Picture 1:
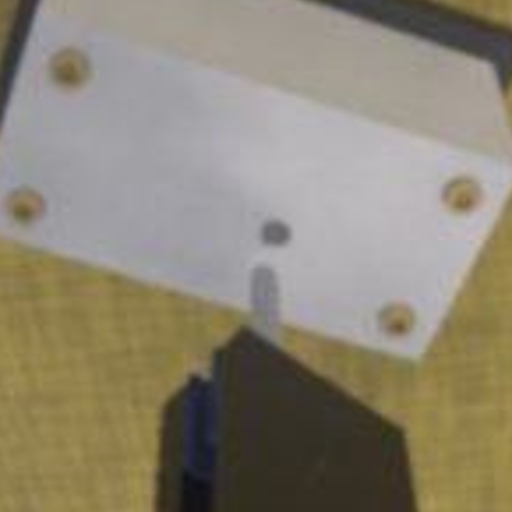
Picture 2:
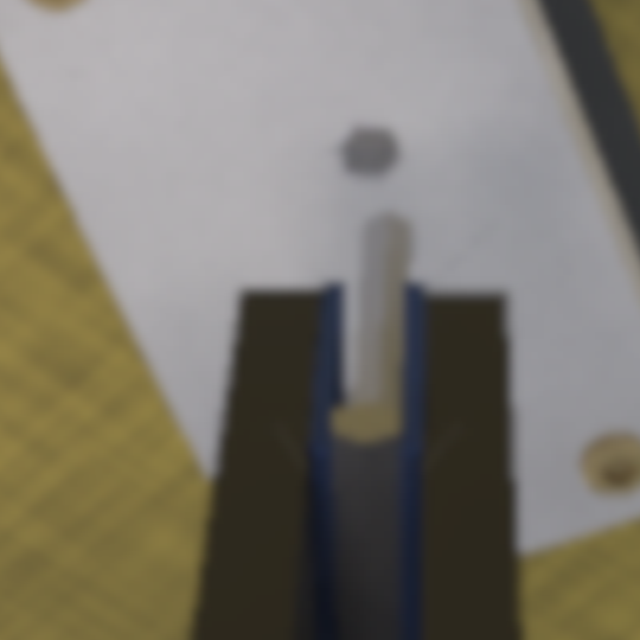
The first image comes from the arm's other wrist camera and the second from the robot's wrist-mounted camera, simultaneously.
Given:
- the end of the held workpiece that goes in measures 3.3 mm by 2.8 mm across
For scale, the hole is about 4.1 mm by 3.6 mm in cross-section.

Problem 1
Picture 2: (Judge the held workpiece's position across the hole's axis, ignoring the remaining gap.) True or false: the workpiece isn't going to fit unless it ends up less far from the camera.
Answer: True
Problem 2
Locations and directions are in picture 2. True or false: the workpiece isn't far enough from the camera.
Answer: False
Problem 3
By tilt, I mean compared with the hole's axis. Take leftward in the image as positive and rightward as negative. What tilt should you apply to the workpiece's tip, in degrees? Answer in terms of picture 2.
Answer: 5°
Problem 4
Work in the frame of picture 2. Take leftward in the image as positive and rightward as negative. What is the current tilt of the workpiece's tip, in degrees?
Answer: -5°
